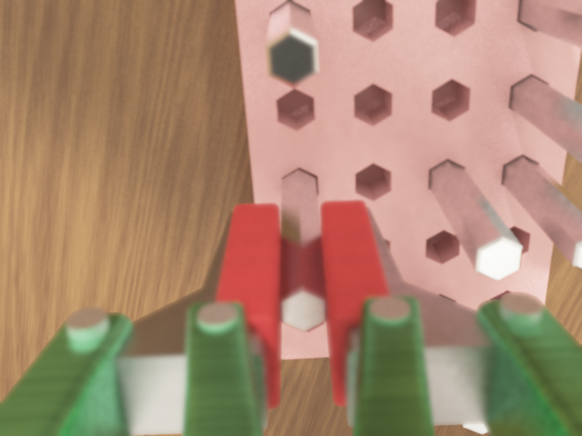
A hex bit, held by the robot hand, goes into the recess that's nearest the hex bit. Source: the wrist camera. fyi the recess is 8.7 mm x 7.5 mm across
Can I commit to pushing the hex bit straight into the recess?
Yes. It's lined up and straight, so slide it straight in.
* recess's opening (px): [300, 186]
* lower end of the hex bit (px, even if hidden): [299, 186]
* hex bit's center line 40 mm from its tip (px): [302, 294]
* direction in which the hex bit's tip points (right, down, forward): [-0.01, -0.45, 0.89]
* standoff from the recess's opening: 0.02 cm
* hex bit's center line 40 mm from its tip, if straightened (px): [304, 289]
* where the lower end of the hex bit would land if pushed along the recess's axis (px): [299, 186]
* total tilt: 1°
